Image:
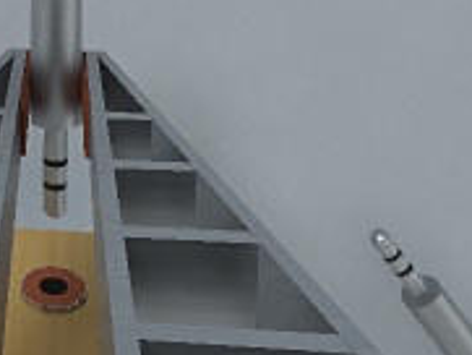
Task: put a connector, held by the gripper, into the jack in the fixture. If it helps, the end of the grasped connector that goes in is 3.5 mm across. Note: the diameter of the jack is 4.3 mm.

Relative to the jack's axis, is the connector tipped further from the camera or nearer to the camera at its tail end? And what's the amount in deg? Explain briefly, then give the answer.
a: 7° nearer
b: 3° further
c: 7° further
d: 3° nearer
If it were straight, the connector would be seen about 61° from end-on
It's seen about 64° from end-on
Its tail end leans 64 - 61 = 3° further from the camera, so its tip points nearer to the camera
So: b
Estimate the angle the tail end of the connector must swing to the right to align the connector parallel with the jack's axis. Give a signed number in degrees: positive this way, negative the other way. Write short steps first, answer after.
Tip at [54, 213]
30 mm back along its center line: [56, 13]
If it were straight, that would be at [55, 17]
The difference has a component of 1.2 px to the right
At about 6.86 px/mm, that's 1.2 / 6.86 = 0.2 mm
Its tail end leans asin(0.2 / 30) = 0° that way
So: 0
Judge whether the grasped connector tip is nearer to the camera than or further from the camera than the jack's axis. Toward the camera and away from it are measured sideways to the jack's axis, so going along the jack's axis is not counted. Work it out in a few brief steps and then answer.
Tip at [54, 213], jack at [53, 286]
Gap along the axis ≈ 9.6 mm
Pushed straight in, it lands at [54, 274]
Its miss has a component of 11.6 px further from the camera
Scale that way ≈ 4.18 px/mm
Offset = 11.6 / 4.18 = 2.8 mm
So: Further
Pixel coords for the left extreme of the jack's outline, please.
[39, 285]
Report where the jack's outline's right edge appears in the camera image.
[68, 287]
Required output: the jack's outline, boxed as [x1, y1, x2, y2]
[39, 277, 68, 295]
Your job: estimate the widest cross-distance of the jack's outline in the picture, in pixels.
29
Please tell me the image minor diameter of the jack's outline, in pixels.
18
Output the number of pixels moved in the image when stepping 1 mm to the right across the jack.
6.9
